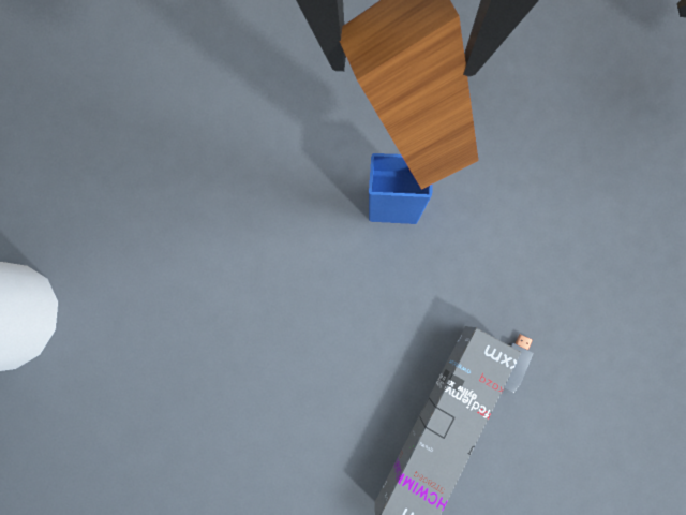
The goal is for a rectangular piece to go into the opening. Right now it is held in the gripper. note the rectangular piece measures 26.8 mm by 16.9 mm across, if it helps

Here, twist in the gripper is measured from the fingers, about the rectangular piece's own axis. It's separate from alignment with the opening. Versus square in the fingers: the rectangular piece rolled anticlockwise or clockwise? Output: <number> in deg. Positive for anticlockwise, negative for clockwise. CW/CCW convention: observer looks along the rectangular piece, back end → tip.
27
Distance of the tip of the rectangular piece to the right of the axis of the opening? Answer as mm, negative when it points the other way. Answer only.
16
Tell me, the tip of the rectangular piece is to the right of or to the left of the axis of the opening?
right
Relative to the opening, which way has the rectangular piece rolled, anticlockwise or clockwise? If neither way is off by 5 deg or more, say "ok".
anticlockwise
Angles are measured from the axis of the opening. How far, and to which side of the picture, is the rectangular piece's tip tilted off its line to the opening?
18° to the right
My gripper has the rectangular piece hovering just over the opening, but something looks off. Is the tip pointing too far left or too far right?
Too far right.
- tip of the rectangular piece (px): (441, 159)
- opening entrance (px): (401, 175)
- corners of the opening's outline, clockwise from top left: (374, 155), (430, 158), (429, 194), (371, 191)
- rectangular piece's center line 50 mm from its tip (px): (420, 100)
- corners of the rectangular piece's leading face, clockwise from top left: (407, 158), (462, 129), (478, 160), (421, 189)
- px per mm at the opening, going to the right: 1.9
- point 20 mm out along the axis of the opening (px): (404, 159)
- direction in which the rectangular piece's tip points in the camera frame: [0.39, 0.15, 0.91]
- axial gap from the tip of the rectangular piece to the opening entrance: 24 mm
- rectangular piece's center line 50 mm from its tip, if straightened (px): (471, 96)
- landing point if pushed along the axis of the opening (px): (432, 179)
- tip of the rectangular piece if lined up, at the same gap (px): (405, 155)
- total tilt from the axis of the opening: 19 deg
